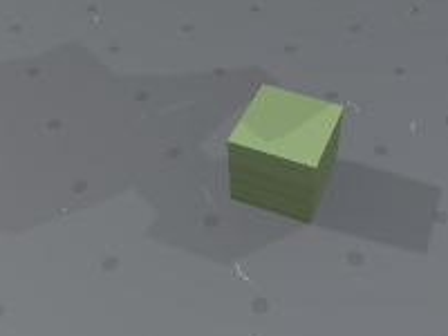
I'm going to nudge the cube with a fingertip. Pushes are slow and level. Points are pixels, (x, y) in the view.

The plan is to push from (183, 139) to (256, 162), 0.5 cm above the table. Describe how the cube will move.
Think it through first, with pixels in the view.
In the view, it goes mostly right.
The center of mass is at (285, 153). Projected to the push's height, it's at (285, 171).
The push's line passes through the center of mass.
Pushing right, through the center of mass, slides it with almost no turn.
Answer: It slides along with almost no turn.
